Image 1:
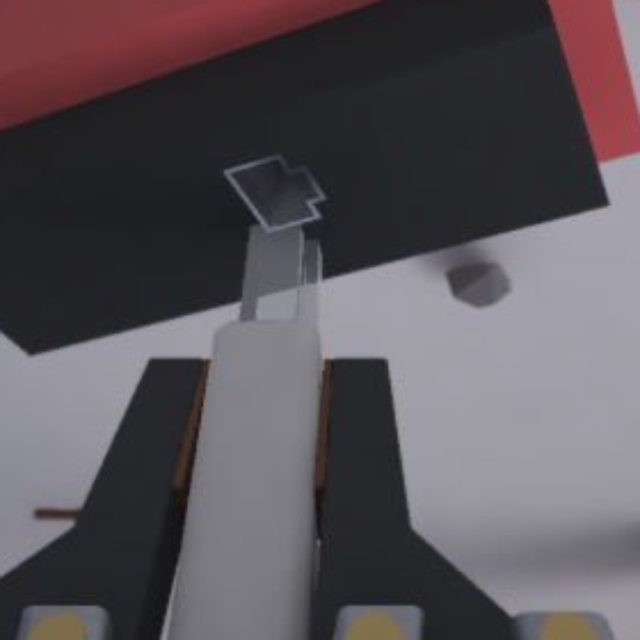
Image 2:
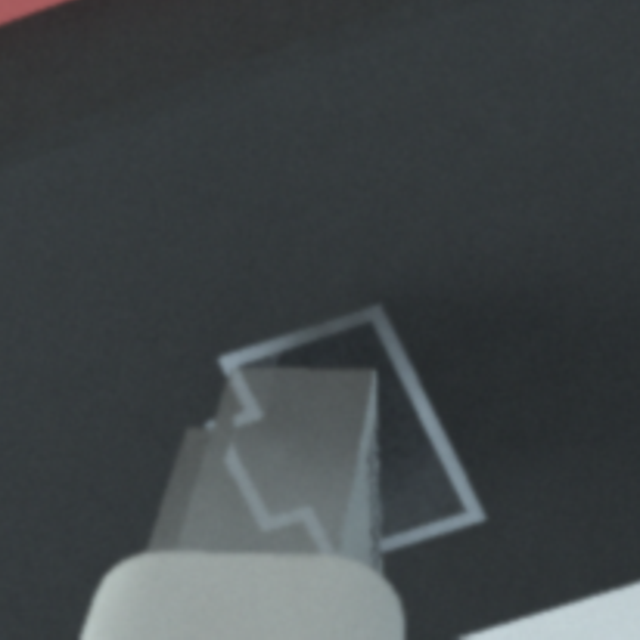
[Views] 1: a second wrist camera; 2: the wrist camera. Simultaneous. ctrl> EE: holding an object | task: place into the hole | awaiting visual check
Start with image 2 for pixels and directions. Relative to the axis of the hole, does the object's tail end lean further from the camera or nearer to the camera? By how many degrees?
1 degree nearer
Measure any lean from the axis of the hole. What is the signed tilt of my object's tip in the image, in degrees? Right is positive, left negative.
2°
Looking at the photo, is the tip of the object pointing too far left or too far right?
It's pointing too far right.
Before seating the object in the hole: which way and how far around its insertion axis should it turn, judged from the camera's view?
counterclockwise 22°
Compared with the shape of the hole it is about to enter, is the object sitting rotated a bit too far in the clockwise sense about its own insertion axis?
Yes
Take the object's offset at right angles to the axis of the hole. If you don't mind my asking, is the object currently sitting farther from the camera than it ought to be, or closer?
closer
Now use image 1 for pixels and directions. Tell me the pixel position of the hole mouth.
(273, 194)
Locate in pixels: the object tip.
(279, 251)
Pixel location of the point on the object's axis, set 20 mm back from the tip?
(267, 393)
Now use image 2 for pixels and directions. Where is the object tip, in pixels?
(308, 472)
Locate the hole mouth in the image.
(353, 439)
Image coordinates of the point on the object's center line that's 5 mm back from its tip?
(292, 540)
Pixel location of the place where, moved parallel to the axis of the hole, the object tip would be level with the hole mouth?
(325, 380)
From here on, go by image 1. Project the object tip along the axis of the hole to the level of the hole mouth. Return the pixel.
(284, 211)
